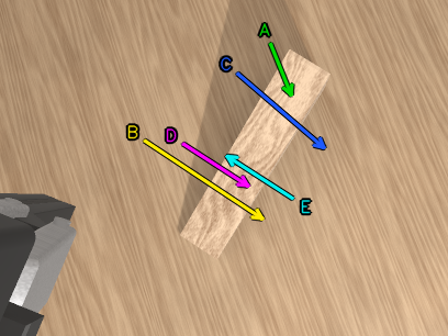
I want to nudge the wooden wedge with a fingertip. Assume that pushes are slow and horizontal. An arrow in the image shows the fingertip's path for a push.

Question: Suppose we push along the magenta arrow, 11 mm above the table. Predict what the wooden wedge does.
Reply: It slides, and turns counterclockwise by about 25° (seen from above).
